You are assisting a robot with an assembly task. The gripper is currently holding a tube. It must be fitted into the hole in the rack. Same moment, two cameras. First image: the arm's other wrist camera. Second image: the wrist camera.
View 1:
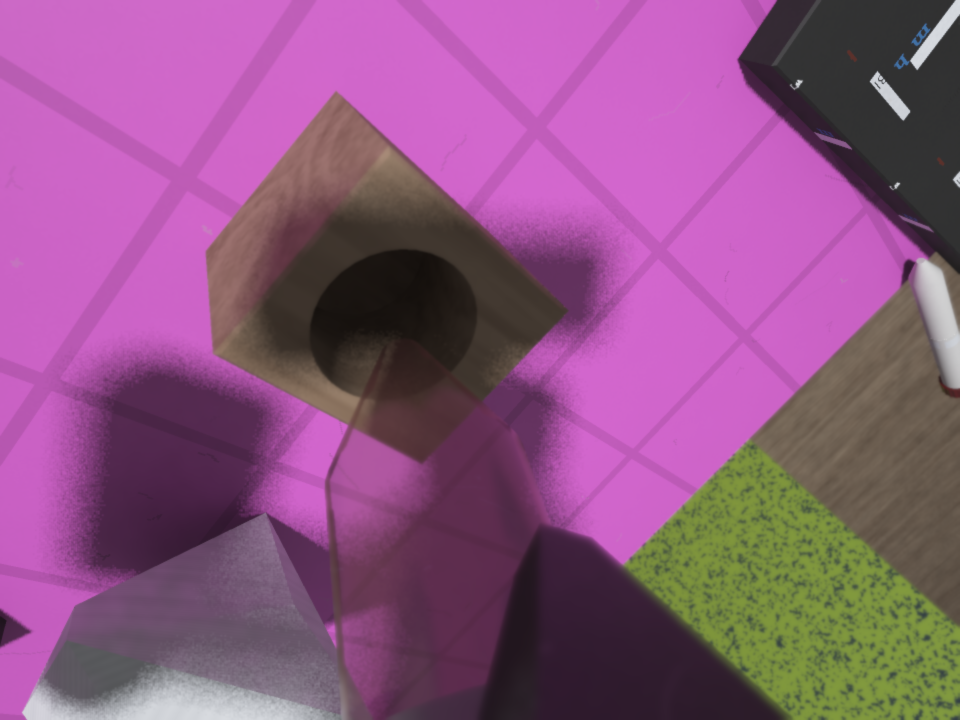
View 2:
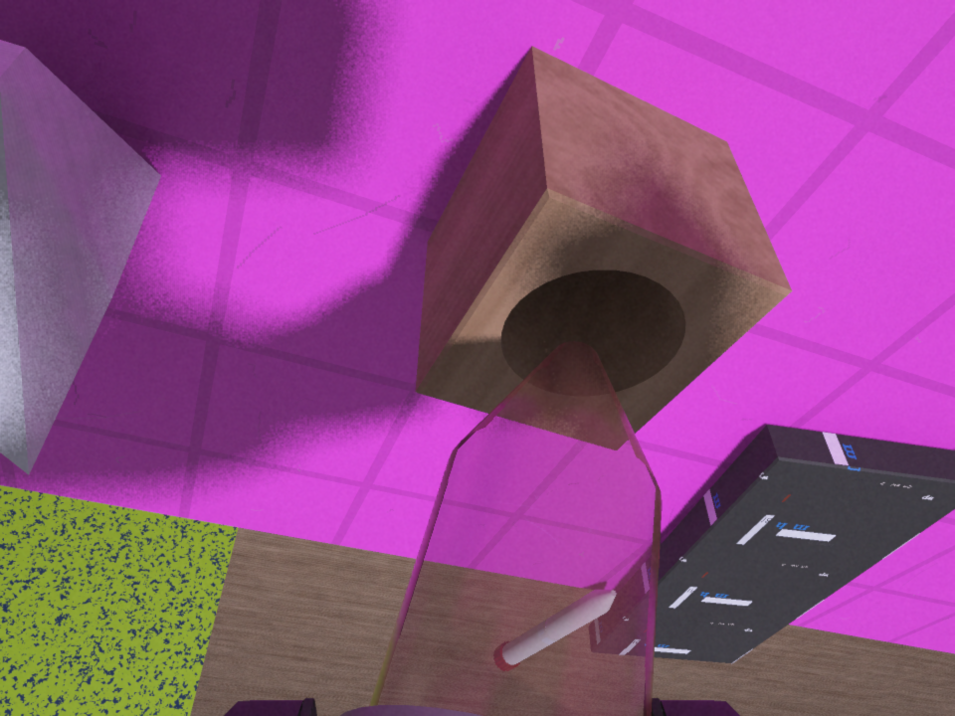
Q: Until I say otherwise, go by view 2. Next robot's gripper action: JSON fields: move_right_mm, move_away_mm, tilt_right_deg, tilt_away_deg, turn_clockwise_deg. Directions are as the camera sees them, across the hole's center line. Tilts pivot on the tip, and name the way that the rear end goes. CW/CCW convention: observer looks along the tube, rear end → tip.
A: {"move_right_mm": 2.7, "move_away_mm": -0.1, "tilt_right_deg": 12, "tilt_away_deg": 6, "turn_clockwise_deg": 0}
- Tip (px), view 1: [401, 354]
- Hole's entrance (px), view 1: [397, 329]
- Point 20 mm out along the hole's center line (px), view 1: [435, 401]
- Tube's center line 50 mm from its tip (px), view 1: [471, 682]
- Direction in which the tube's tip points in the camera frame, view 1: [-0.23, -0.69, 0.69]
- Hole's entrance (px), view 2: [592, 339]
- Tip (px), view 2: [575, 357]
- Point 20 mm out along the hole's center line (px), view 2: [608, 451]
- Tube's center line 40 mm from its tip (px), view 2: [527, 616]
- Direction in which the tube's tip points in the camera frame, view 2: [0.22, -0.69, 0.69]
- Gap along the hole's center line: 3.2 mm
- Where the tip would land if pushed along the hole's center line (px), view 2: [573, 342]
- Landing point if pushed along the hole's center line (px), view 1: [396, 344]
